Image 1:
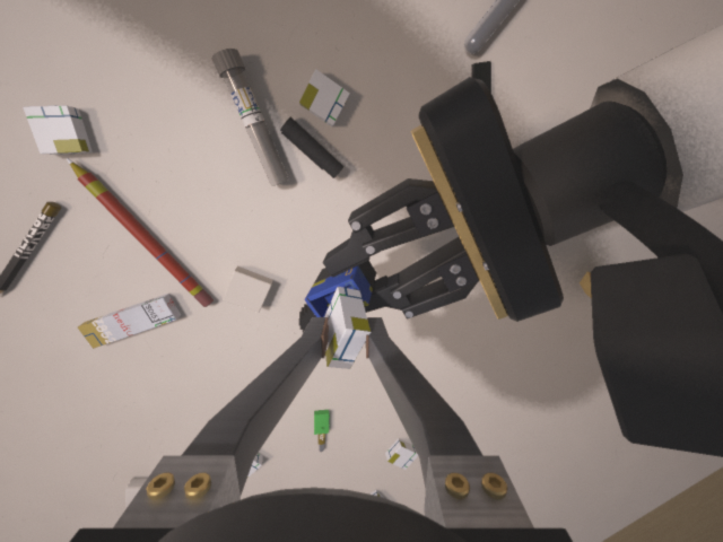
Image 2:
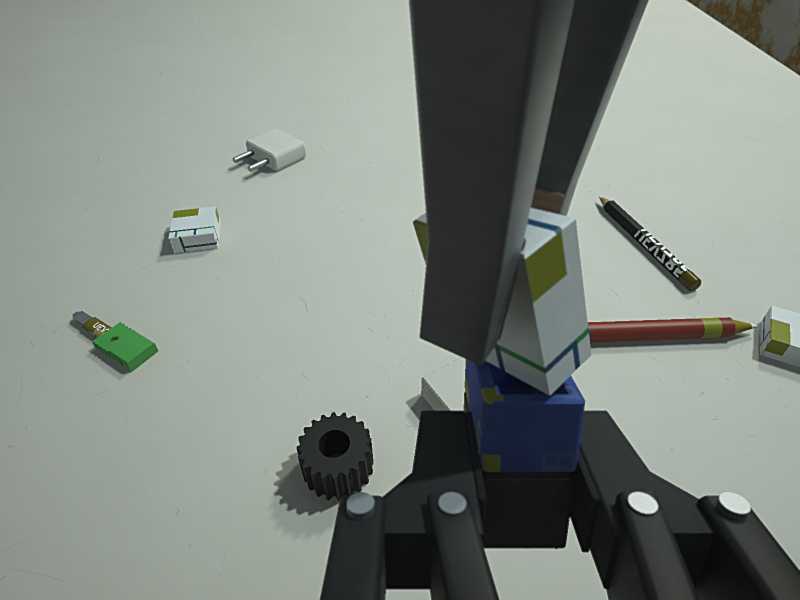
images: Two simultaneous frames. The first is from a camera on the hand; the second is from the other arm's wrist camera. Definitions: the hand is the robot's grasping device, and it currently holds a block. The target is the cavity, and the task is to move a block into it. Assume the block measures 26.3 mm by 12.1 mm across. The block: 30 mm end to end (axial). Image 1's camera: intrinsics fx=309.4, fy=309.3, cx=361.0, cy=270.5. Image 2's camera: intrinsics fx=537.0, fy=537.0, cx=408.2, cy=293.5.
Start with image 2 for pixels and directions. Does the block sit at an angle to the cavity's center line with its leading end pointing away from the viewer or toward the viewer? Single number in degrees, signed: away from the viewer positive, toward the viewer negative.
+18
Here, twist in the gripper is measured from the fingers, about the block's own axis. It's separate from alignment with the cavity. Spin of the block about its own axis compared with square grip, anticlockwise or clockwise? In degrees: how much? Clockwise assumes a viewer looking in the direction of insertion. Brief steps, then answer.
Across its leading end, its midline runs from [496, 365] to [534, 333]
Square in the fingers, that would run from [506, 369] to [524, 330]
So it's rolled about 22° clockwise
So: 22° clockwise
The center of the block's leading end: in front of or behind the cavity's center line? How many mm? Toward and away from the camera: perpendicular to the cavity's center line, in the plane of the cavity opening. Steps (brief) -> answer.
Image 2: leading end at [515, 349], cavity at [518, 359]
Image 1: leading end at [340, 306], cavity at [335, 302]
Let g be the gap along the axis, d the offset away from image 2's camera, and s the offset to the right in image 2
s ≈ -0.7 mm
In image 2 it looks 1.9 mm out along the axis: 0.89 g + 0.45 d = 1.9
In image 1 it looks 3.1 mm across the axis (right is positive): -0.78 d - 0.62 s = 3.1
Solving: g = 3.9 mm, d = -3.4 mm
So: 3.4 mm in front
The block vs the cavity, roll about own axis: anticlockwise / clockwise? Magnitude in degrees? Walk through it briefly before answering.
Across its leading end, its midline runs from [496, 365] to [534, 333]
Matched to the cavity, that would run from [488, 355] to [543, 342]
So it's rolled about 38° anticlockwise
So: 38° anticlockwise
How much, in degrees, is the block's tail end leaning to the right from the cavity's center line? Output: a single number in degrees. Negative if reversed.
-12
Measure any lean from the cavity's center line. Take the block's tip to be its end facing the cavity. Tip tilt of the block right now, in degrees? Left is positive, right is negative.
-12°
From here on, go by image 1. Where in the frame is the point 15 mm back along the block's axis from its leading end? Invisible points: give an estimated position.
[343, 327]
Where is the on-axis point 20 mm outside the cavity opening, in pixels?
[325, 325]
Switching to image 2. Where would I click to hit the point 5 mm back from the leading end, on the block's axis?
[511, 330]
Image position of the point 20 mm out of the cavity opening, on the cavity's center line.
[526, 267]
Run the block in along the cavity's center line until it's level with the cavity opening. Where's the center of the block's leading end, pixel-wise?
[514, 366]
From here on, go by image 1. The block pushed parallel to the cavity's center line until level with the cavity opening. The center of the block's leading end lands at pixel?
[341, 302]
